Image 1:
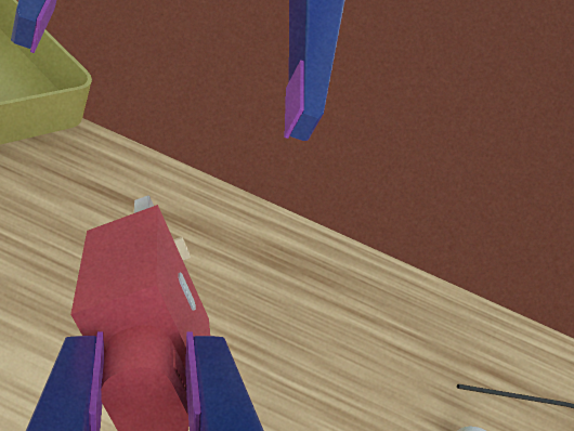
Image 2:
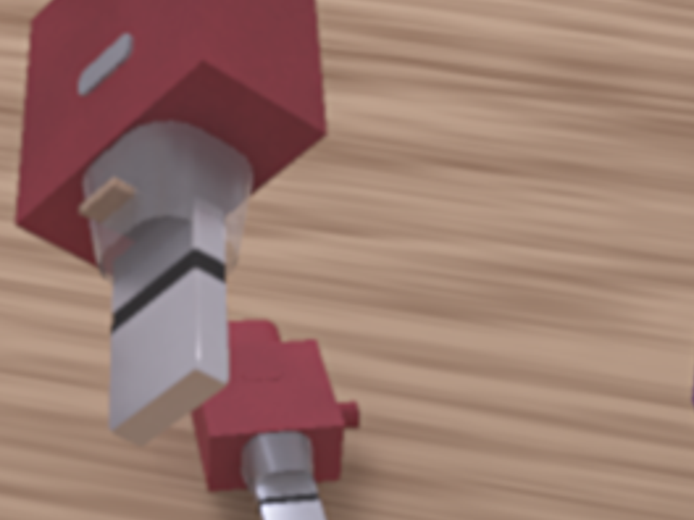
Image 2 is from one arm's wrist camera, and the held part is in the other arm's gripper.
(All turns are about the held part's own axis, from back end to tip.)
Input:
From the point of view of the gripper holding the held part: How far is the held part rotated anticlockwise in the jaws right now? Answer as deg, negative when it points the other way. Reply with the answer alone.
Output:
23
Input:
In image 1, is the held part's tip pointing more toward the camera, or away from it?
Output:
Away
